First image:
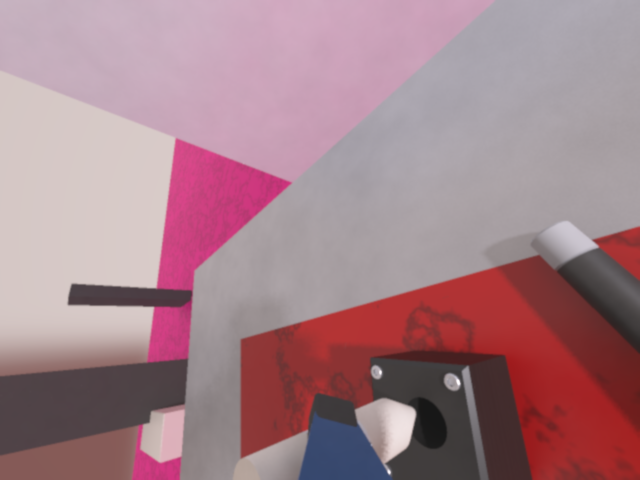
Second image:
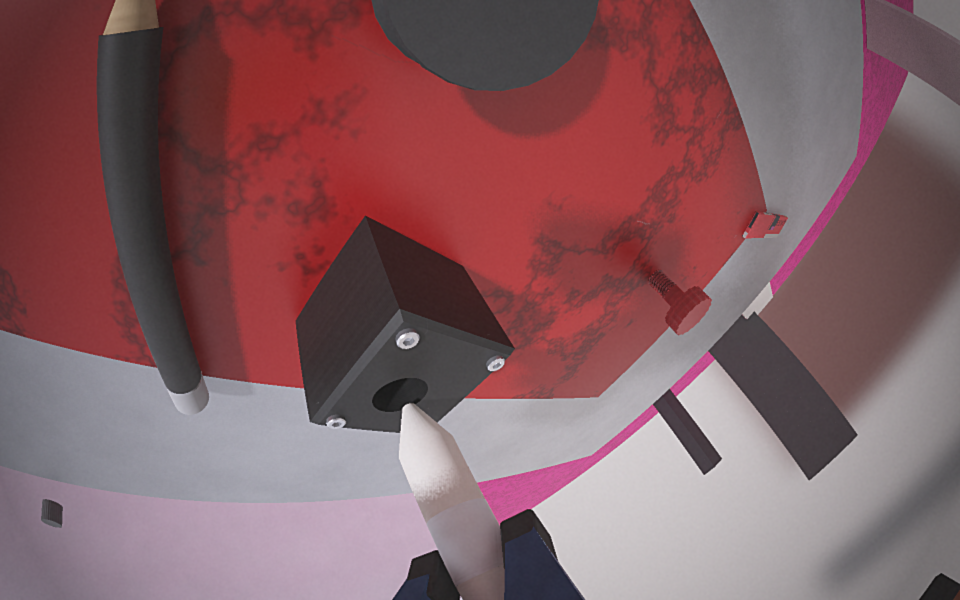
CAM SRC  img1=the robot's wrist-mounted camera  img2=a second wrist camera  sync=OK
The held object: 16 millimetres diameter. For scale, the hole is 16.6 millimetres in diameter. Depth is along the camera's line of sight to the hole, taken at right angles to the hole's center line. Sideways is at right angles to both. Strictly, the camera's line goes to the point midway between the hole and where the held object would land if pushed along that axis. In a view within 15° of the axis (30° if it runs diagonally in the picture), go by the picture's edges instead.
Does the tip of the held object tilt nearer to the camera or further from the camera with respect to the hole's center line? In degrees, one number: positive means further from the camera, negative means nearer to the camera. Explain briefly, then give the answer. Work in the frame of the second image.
If it were straight, the held object would be seen about 61° from end-on
It's seen about 58° from end-on
Its tail end leans 61 - 58 = 3° nearer to the camera, so its tip points further from the camera
=> 3
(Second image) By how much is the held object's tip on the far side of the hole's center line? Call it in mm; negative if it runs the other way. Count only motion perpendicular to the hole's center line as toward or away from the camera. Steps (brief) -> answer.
The second image: tip at [409, 407], hole at [400, 395]
The first image: tip at [410, 412], hole at [425, 422]
Let g be the gap along the axis, d the offset away from the second image's camera, and s the offset to the right in the second image
s ≈ 1.2 mm
In the second image it looks 4.1 mm out along the axis: 0.86 g + 0.52 d = 4.1
In the first image it looks -4.6 mm across the axis (down is positive): -0.96 d + 0.28 s = -4.6
Solving: g = 1.7 mm, d = 5.1 mm
=> 5.1
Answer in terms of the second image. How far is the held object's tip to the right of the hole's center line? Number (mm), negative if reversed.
1.2
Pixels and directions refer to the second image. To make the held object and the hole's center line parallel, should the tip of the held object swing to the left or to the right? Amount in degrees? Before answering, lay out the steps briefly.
Tip at [409, 407]
50 mm back along its center line: [484, 567]
If it were straight, that would be at [479, 570]
The difference has a component of 5.9 px to the right
At about 4.21 px/mm, that's 5.9 / 4.21 = 1.4 mm
Its tail end leans asin(1.4 / 50) = 2° that way, so its tip points to the left
=> Right, 2°
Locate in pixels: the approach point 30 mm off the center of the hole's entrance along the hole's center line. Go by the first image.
[375, 446]
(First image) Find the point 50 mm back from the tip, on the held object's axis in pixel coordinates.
[313, 466]
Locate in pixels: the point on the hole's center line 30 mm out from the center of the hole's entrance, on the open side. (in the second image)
[438, 492]
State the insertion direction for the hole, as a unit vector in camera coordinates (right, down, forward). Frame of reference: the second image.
[-0.41, -0.66, 0.63]
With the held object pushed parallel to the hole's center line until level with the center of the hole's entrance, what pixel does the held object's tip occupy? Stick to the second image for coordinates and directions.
[407, 403]
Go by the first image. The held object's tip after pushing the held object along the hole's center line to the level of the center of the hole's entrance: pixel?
[413, 411]
